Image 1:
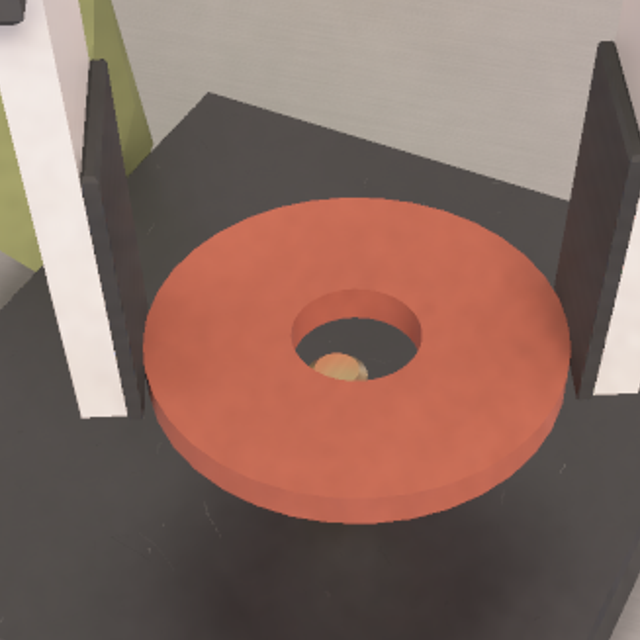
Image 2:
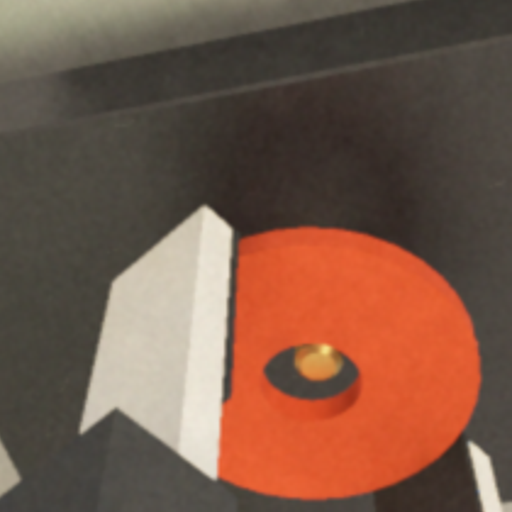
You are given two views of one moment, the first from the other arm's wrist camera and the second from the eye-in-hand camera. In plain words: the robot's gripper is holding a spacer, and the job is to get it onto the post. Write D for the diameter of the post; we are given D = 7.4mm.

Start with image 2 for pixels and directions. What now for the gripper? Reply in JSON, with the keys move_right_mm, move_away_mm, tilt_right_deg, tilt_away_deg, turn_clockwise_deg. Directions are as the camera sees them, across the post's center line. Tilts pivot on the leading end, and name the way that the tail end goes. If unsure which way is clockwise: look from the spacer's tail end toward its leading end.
{"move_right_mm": 1.1, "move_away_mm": 2.2, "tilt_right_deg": 0, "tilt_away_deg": 0, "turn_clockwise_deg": 0}
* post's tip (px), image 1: (336, 369)
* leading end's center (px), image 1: (356, 361)
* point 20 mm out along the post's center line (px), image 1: (335, 238)
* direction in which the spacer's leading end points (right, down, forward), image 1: [0.00, 0.61, 0.79]
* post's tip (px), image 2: (318, 366)
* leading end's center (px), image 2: (311, 363)
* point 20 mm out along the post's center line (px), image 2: (317, 461)
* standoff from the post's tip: 2 mm
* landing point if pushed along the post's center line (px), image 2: (311, 355)
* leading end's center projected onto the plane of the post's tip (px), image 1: (356, 372)
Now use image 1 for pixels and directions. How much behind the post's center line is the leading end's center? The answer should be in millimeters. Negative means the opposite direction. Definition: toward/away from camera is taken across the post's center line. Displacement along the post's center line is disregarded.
-1
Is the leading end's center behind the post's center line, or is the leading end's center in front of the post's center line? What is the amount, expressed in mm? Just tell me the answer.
in front, 1 mm
